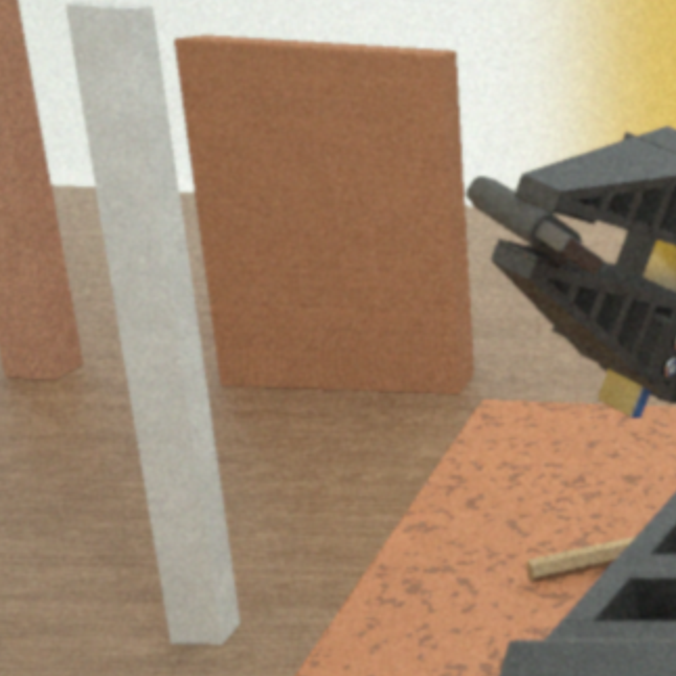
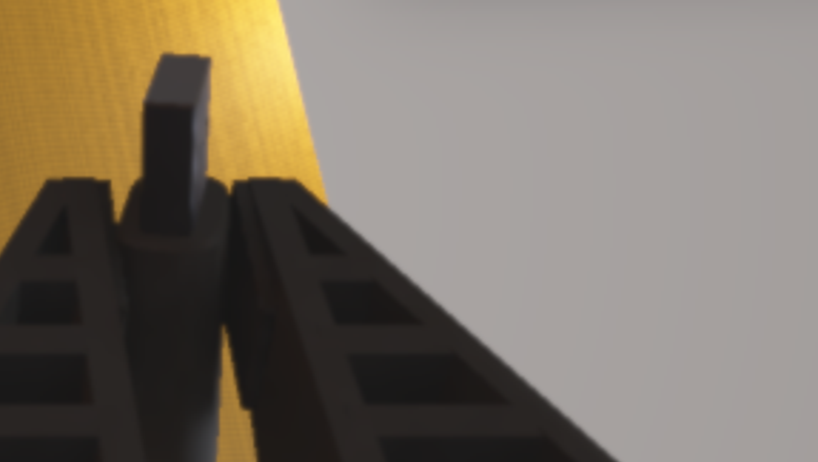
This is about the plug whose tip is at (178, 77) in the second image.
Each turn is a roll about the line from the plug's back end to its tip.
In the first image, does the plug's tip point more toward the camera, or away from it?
toward
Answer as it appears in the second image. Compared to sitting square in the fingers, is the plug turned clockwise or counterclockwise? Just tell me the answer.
clockwise
